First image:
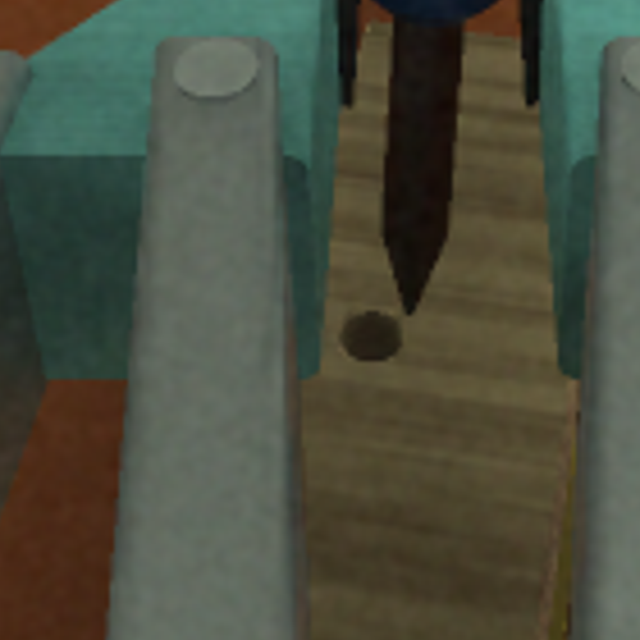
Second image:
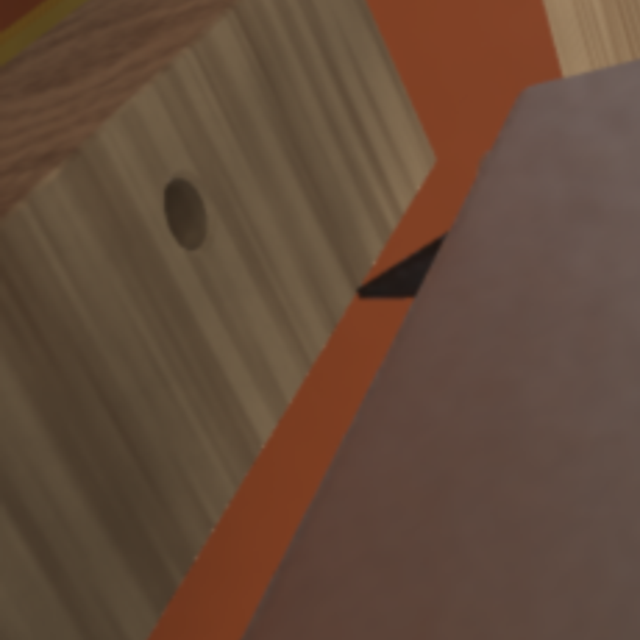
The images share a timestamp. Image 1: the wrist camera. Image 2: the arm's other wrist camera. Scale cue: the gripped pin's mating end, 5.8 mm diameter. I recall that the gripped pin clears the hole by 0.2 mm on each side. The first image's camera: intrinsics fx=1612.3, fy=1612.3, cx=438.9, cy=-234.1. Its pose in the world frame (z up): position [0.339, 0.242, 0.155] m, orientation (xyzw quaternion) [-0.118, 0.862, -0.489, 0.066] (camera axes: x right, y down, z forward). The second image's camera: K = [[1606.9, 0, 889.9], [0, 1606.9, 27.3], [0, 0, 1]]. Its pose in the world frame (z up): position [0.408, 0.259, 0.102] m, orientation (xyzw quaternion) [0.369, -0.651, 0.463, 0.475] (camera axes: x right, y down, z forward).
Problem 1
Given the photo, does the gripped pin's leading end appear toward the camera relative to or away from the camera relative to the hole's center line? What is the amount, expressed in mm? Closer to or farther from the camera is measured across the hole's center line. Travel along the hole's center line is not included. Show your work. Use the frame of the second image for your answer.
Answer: The second image: tip at (359, 293), hole at (190, 212)
The first image: tip at (409, 312), hole at (371, 332)
Let g be the gap along the axis, d the offset away from the second image's camera, and s the offset downward in the second image
s ≈ 9.5 mm
In the second image it looks 9.8 mm out along the axis: 0.86 g + 0.52 d - 0.02 s = 9.8
In the first image it looks 3.3 mm across the axis (right is positive): 0.61 d + 0.79 s = 3.3
Solving: g = 15.8 mm, d = -6.9 mm
Answer: toward, 6.9 mm

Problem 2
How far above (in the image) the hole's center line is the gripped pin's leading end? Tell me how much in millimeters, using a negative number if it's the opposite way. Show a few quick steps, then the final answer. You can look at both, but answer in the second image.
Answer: Tip at (359, 293), hole at (190, 212)
Gap along the axis ≈ 15.9 mm
Pushed straight in, it lands at (169, 341)
Its miss has a component of 119.5 px down in the image
Scale that way ≈ 12.62 px/mm
Offset = 119.5 / 12.62 = 9.5 mm
Answer: -9.5

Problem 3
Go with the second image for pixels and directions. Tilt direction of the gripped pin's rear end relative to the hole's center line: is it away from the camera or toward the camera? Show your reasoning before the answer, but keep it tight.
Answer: Tip at (359, 293)
10 mm back along its center line: (486, 255)
If it were straight, that would be at (481, 262)
The difference has a component of 8.6 px away from the camera
At about 5.29 px/mm, that's 8.6 / 5.29 = 1.6 mm
Its rear end leans asin(1.6 / 10) = 9° that way, so its tip points toward the camera
Answer: away
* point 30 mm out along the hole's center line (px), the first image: (364, 101)
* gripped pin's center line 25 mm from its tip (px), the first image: (426, 64)
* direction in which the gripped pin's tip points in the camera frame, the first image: [-0.06, 0.93, 0.37]
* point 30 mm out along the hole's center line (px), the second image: (534, 122)
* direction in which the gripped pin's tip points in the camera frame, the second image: [-0.96, 0.28, -0.04]
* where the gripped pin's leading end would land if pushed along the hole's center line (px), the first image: (410, 431)
